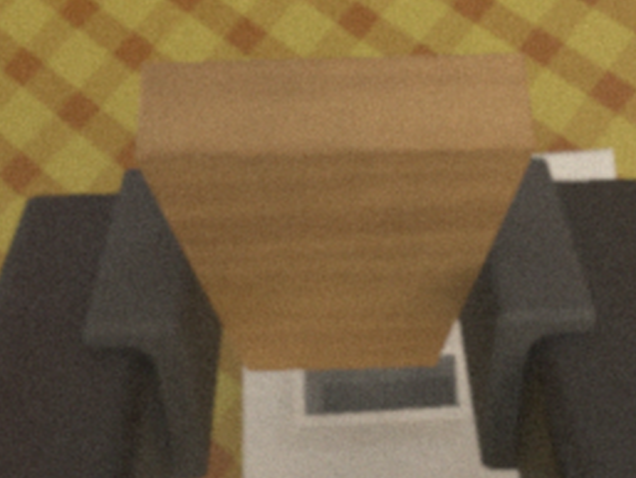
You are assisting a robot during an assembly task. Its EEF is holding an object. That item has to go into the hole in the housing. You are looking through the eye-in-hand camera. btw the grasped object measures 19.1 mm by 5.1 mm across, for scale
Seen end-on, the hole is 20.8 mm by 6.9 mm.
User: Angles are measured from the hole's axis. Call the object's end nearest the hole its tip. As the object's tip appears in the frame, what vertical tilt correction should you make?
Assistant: Tip tilted up
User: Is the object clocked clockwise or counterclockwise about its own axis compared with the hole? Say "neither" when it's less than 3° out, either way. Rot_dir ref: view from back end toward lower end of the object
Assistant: neither
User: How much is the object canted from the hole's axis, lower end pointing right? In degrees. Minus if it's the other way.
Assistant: -6
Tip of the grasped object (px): [341, 344]
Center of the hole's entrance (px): [380, 385]
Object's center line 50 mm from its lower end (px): [336, 159]
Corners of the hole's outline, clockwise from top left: [302, 364], [455, 354], [460, 406], [304, 416]
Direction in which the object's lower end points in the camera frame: [0.00, 0.41, 0.91]
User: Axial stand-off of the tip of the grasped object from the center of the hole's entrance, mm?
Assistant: Unclear from nearly end-on: about 29 to 43 mm. A side view would settle it.
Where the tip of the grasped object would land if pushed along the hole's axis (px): [366, 384]
